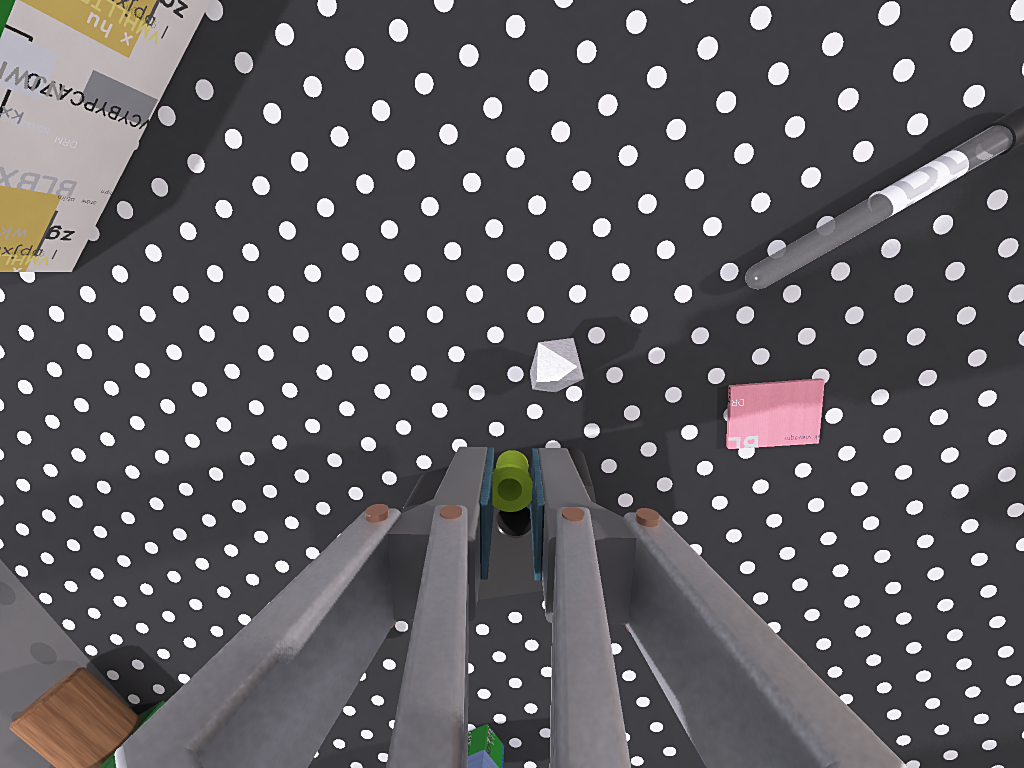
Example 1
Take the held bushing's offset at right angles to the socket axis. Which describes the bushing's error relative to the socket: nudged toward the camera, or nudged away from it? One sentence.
It's nudged toward the camera.
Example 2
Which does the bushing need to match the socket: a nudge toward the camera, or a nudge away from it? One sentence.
It needs a nudge away from the camera.
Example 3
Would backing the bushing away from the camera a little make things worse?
No
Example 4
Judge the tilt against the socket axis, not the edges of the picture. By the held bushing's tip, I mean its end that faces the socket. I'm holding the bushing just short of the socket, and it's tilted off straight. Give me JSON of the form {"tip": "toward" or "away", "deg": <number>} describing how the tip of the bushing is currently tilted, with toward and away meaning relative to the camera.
{"tip": "away", "deg": 2}
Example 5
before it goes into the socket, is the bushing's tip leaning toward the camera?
no
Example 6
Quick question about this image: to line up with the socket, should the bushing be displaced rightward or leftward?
It should be displaced rightward.
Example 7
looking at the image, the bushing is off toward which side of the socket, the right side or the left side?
the left side
